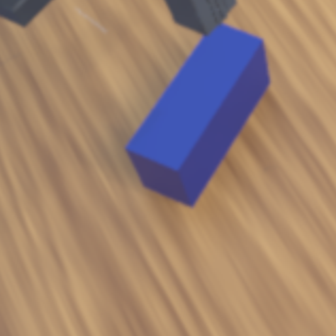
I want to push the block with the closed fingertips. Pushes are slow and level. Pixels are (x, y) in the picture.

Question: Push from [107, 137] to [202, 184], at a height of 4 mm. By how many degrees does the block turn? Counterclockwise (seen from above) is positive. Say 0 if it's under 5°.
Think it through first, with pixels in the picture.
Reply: In the picture, it goes mostly right.
The center of mass is at [203, 112]. Projected to the push's height, it's at [208, 127].
The push's line passes below the center of mass.
Pushing right, below the center of mass, turns it counterclockwise.
Answer: 42
